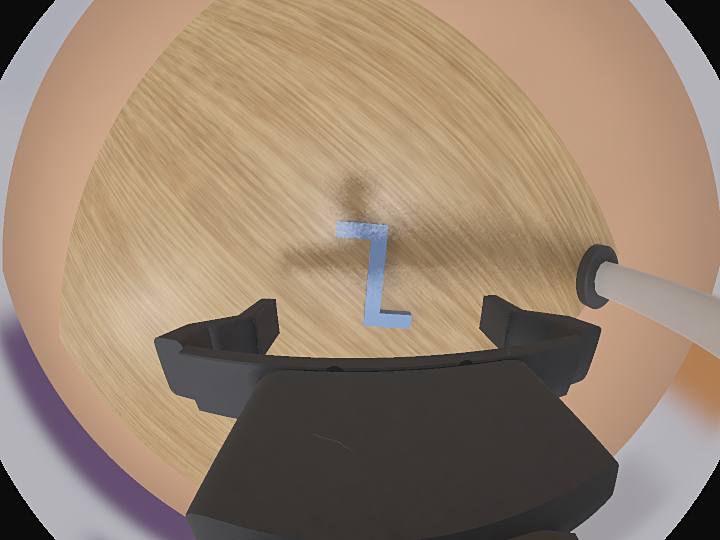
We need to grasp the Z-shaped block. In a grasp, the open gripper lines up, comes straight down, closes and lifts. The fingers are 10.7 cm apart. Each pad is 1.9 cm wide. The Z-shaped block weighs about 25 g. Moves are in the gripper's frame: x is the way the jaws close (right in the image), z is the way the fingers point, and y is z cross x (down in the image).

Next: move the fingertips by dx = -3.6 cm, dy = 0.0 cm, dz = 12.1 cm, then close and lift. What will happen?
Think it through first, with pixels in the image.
Open fingertips: (281, 269) and (390, 268)
Their height above the table: 0.8 cm
Way in: clear.
The fingers overlap it by 0.3 cm from their tips.
Width at the pads: 1.5 cm
Once gripped, the pads press on it head-on.
Weight: about 25 g
Center of mass: (375, 276), 0.8 cm horizontally from the middle of where it's gripped
The pads can hold that.
Answer: It's held firmly, and lifts cleanly.

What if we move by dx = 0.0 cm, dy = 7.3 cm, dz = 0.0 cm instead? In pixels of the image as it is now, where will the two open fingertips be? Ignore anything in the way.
(295, 419) and (460, 414)

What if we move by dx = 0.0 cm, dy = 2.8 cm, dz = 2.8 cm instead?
(296, 340) and (457, 337)

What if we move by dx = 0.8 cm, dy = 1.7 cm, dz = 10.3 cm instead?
(323, 291) and (438, 289)

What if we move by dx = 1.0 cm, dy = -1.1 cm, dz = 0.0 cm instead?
(294, 296) and (499, 292)
